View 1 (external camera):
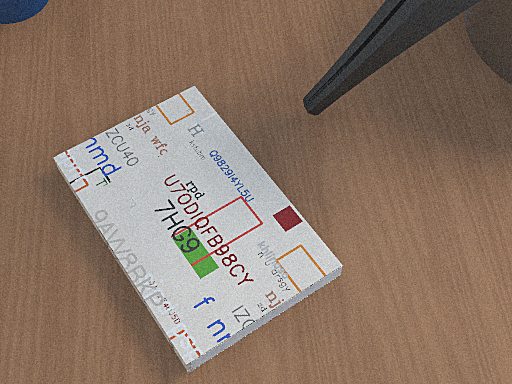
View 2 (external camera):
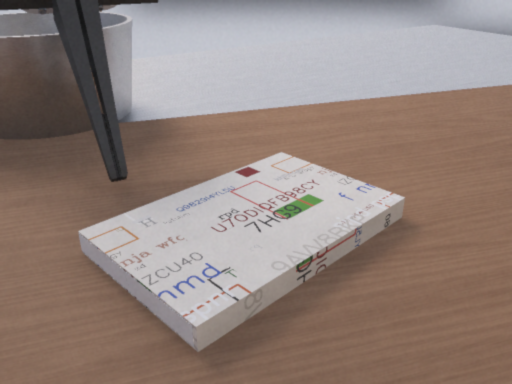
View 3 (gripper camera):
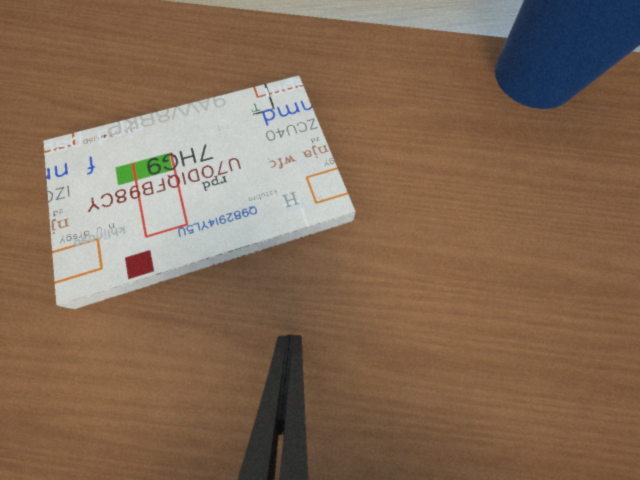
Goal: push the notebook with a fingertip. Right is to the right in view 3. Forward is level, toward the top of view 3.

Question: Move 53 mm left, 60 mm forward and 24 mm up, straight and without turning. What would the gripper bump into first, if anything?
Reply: Nothing
